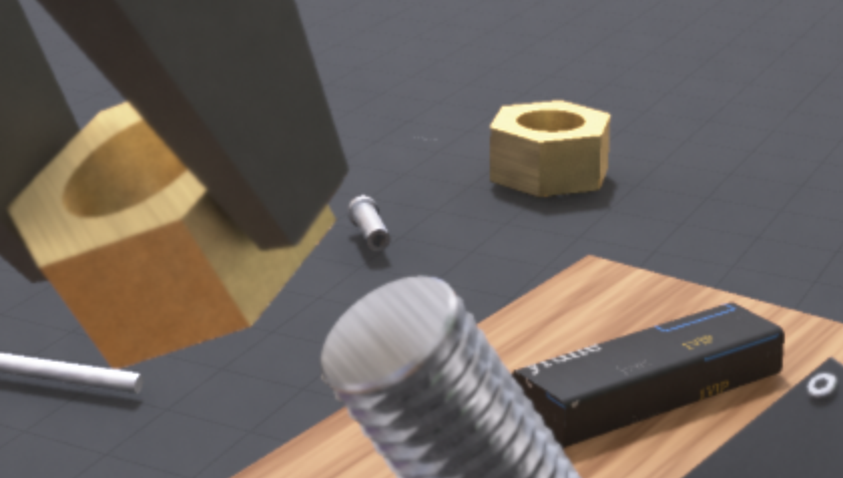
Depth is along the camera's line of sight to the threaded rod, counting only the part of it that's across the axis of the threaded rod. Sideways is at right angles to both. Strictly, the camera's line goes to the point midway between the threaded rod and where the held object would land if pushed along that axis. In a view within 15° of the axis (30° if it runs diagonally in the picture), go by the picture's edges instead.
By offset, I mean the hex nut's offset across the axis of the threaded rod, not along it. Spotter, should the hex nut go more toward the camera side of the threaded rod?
Yes
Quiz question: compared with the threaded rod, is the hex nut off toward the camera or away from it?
Away from it
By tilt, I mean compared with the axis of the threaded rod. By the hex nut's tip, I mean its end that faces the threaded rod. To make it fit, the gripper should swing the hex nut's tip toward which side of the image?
Right
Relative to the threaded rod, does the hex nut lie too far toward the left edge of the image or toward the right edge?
It lies too far toward the left edge.
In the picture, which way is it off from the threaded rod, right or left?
left
